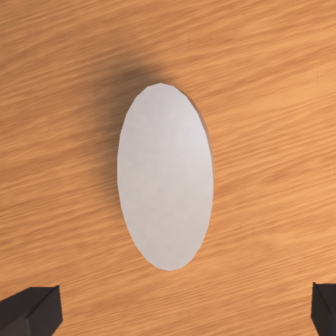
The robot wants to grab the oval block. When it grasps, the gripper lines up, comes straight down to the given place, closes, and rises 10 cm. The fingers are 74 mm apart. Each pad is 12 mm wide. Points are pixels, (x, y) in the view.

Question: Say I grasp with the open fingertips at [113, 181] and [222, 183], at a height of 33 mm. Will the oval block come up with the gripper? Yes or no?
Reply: Yes
